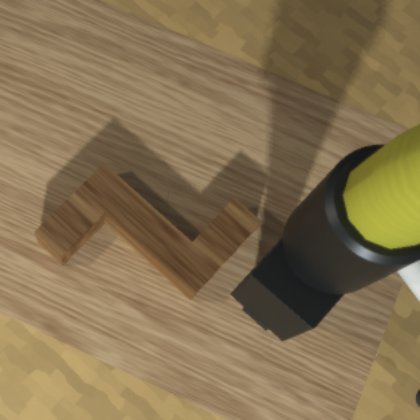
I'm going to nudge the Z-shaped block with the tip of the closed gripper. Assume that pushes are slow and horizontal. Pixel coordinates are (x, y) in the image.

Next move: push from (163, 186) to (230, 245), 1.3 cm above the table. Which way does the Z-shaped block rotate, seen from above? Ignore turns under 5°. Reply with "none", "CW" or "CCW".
CW
